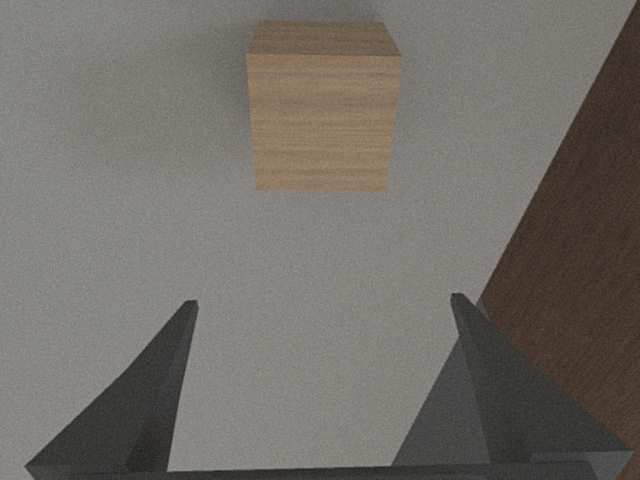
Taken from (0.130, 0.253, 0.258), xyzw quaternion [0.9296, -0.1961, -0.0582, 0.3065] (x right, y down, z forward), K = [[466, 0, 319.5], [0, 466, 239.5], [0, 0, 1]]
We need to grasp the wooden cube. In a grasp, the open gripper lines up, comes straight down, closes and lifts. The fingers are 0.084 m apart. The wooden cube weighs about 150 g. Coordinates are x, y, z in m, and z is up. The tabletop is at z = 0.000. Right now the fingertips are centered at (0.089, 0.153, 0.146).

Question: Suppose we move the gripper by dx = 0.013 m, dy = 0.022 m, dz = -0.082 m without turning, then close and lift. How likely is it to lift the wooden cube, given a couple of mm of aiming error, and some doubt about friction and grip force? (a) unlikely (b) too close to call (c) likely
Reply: b

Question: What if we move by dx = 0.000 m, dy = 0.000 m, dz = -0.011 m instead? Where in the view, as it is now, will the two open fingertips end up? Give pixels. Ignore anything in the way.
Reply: (204, 281) and (443, 274)

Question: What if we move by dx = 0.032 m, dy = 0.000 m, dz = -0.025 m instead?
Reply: (288, 227) and (522, 221)

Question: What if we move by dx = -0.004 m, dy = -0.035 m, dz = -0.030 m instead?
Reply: (247, 312) and (444, 307)

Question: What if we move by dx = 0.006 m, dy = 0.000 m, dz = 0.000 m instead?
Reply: (213, 298) and (468, 291)
